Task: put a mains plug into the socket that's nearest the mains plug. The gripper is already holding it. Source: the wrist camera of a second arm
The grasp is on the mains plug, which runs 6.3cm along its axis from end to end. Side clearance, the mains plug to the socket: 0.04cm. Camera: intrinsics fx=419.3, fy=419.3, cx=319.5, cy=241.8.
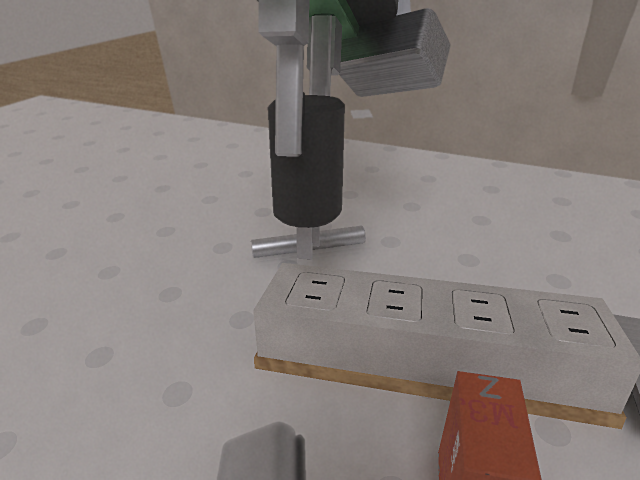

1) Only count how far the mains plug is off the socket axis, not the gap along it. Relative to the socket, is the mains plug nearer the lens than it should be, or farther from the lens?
Nearer
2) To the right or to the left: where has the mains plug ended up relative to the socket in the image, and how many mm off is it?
To the left, 3.2 mm
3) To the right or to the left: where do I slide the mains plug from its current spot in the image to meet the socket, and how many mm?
To the right, 3.2 mm
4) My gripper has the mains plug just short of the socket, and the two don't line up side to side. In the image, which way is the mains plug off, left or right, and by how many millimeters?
Left, 3.2 mm
